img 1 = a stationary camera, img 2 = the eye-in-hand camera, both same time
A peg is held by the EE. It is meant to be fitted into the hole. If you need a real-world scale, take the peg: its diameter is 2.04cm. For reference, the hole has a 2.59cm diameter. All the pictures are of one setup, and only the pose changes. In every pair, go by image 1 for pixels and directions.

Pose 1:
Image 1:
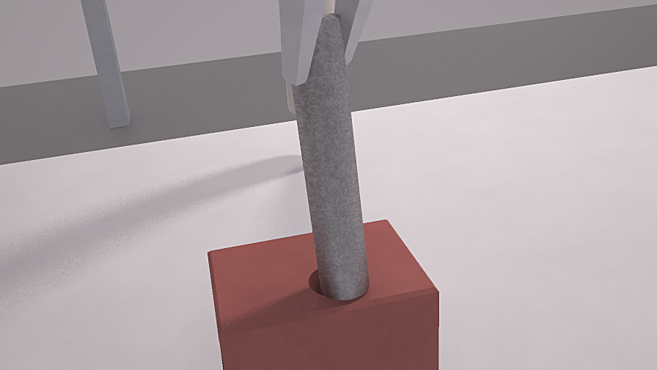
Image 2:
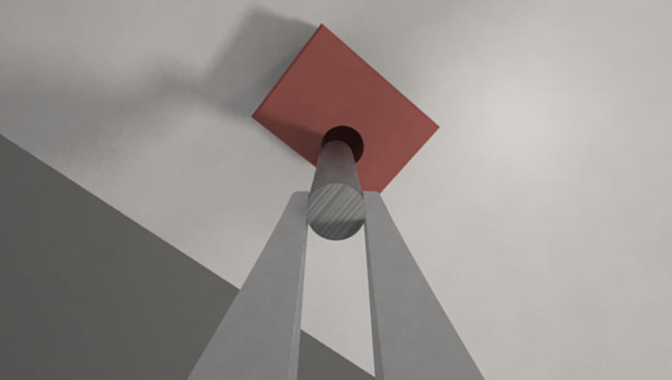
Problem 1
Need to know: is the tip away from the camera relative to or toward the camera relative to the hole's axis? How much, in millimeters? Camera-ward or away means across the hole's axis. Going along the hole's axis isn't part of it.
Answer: 7 mm toward
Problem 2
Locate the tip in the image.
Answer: [345, 286]

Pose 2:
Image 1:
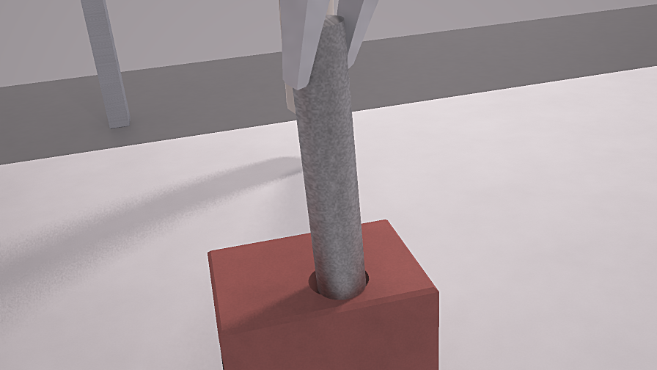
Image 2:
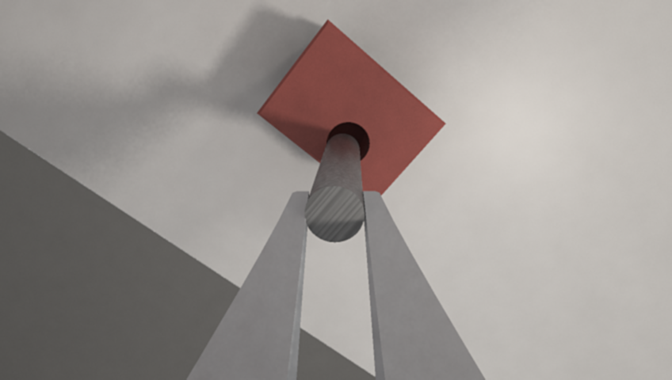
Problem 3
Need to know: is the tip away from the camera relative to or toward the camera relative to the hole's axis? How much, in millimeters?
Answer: 5 mm toward
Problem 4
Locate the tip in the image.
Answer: [341, 284]

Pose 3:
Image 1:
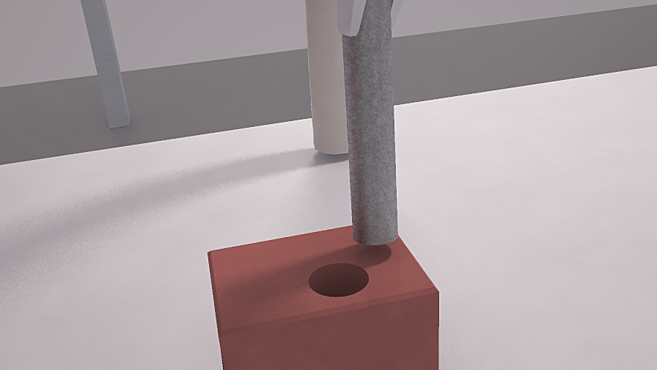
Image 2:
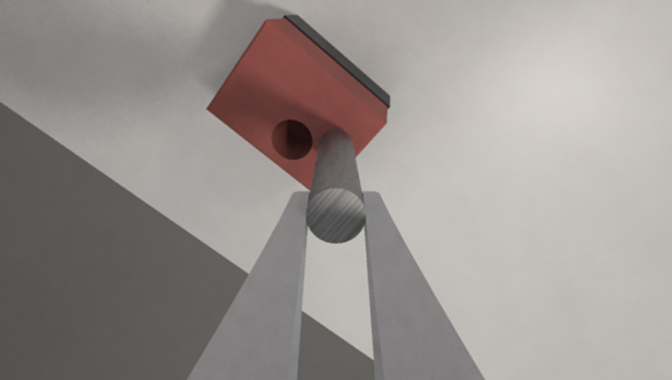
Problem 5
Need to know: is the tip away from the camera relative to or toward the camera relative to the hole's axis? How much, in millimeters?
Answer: 22 mm away
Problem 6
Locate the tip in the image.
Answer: [375, 236]

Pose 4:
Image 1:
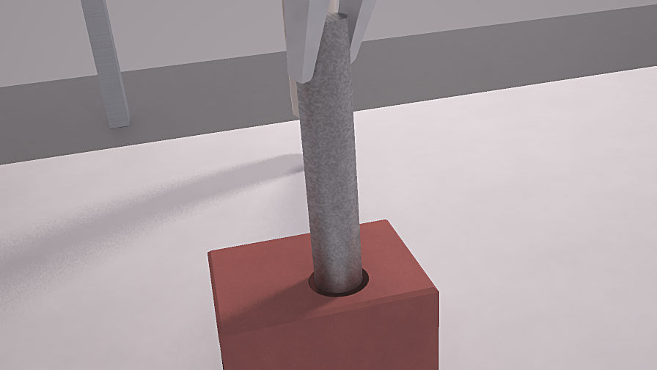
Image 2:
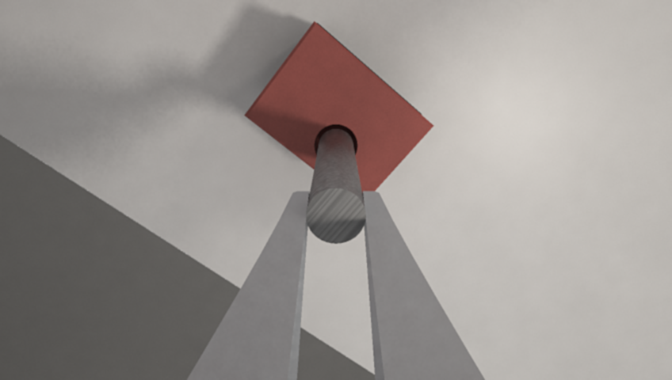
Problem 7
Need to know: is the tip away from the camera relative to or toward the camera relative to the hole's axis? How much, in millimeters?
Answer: 0 mm
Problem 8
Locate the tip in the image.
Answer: [338, 279]
